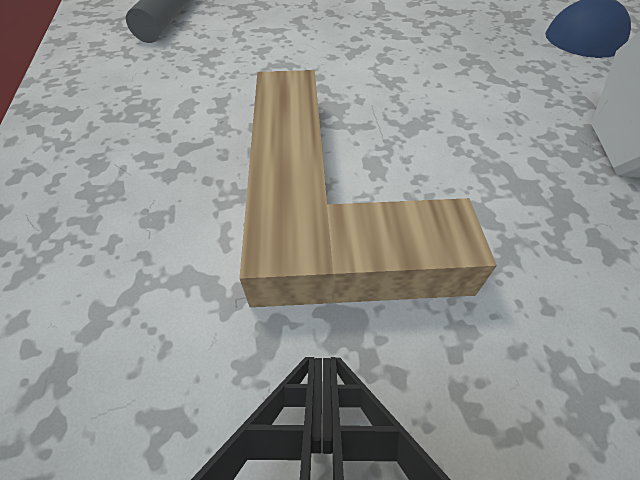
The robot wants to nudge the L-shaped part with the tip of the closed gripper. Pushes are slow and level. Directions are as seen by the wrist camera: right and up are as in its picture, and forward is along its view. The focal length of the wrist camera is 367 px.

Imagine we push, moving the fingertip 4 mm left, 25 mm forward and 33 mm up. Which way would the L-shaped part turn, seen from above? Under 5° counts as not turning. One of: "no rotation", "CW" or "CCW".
no rotation

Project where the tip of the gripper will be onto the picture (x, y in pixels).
[310, 246]
